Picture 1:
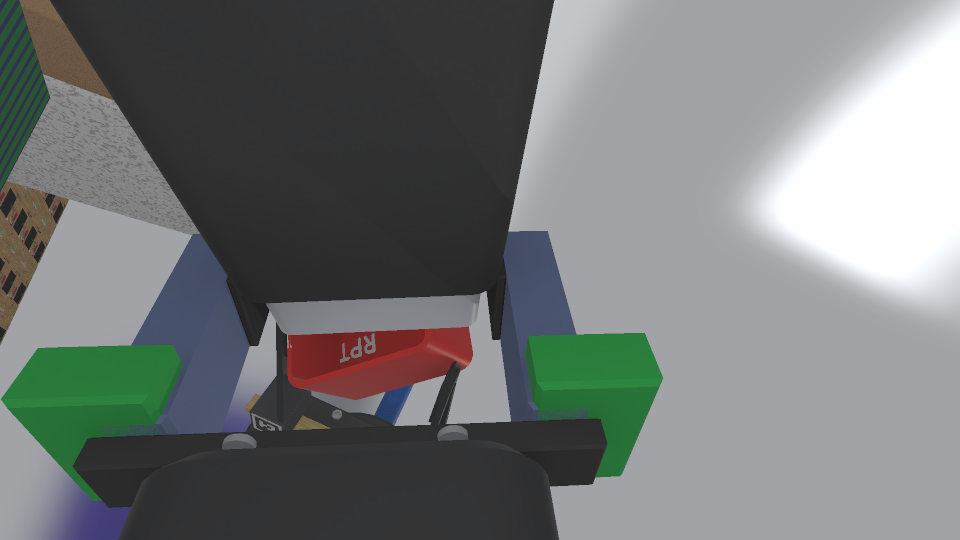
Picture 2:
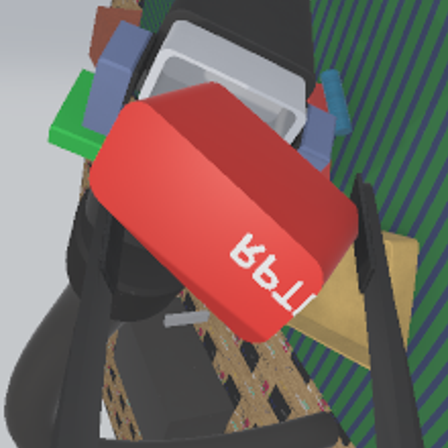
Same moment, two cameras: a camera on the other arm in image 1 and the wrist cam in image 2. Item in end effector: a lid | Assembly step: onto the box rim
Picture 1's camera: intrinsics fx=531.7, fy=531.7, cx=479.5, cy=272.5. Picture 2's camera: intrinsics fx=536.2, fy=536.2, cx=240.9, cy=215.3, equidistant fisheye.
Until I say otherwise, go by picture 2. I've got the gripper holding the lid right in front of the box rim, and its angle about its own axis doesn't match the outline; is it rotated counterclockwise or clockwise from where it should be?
It's rotated 4° clockwise from where it should be.

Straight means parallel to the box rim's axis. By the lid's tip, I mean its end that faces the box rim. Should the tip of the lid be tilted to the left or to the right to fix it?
The tip should be tilted to the left.

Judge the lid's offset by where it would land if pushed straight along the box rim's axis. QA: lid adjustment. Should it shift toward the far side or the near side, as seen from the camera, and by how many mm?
Far side, 2.5 mm

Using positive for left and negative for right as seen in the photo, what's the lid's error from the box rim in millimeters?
-13.8 mm

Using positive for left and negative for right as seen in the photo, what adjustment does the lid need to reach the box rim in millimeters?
+13.8 mm

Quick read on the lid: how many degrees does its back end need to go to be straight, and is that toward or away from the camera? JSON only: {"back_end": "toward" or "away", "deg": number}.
{"back_end": "away", "deg": 17}

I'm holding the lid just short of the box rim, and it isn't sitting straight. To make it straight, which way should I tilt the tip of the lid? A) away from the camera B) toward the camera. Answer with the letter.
B

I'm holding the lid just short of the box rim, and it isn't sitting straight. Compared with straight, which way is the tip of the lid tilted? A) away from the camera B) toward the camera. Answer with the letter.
A
